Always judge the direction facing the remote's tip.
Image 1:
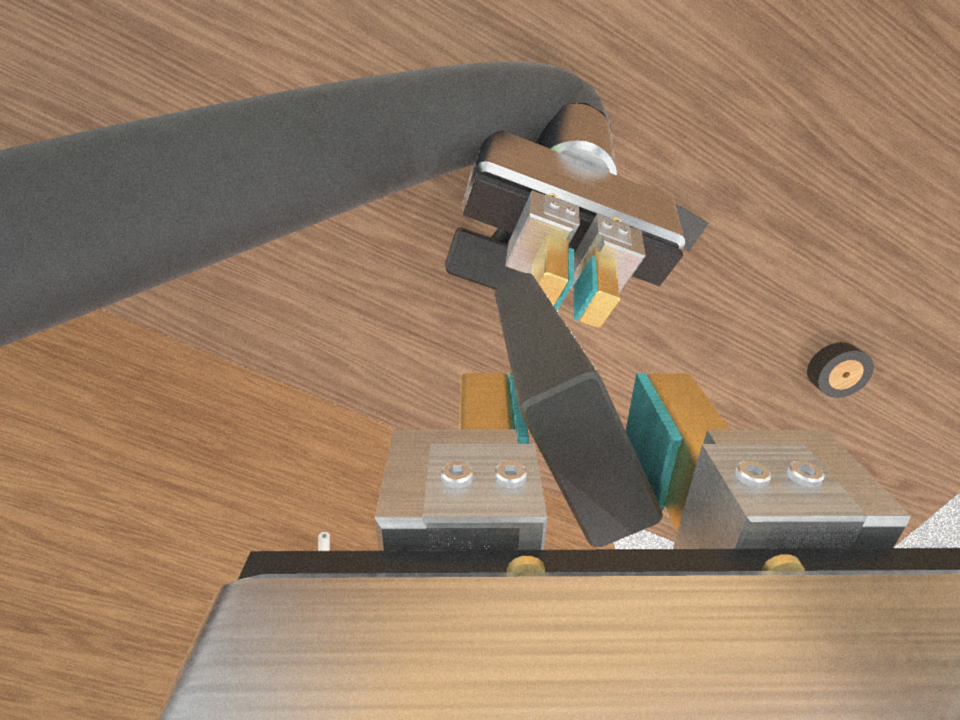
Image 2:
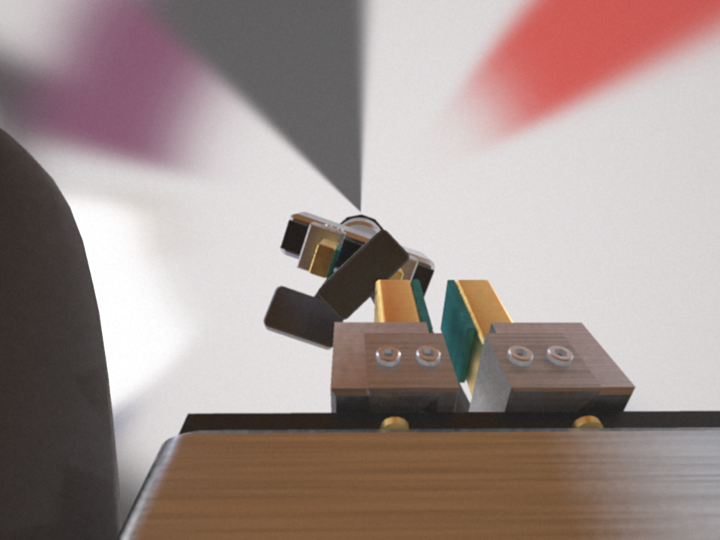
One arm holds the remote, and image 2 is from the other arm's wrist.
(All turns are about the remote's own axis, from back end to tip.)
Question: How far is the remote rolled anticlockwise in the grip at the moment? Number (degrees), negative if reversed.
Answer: -27

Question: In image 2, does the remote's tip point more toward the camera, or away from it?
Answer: Toward

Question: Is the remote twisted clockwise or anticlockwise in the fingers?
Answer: Clockwise
